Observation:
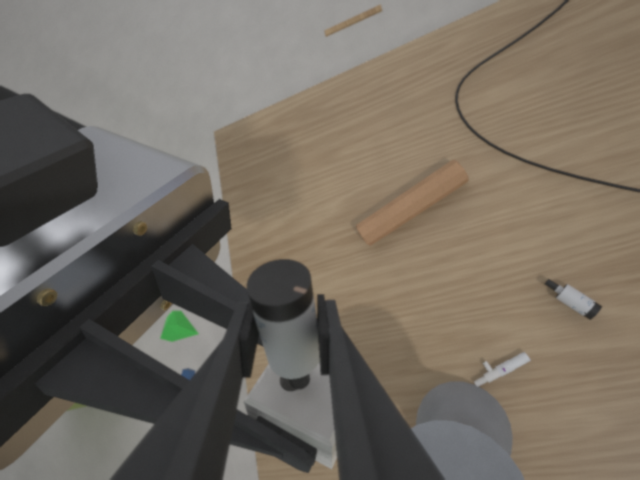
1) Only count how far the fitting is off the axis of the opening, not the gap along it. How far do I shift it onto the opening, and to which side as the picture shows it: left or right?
2.4 mm to the left
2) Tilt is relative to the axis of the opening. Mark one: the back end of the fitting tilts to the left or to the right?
left
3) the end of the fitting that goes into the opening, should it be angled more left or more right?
left
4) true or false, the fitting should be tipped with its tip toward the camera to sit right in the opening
false
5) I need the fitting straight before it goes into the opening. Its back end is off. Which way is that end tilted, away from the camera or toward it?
Away from the camera.
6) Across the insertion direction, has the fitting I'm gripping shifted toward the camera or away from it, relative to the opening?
It has shifted toward the camera.
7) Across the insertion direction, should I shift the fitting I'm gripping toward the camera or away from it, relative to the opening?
I should shift it away from the camera.
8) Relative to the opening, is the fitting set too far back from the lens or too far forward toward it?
Too far forward toward the lens, 0.6 mm.
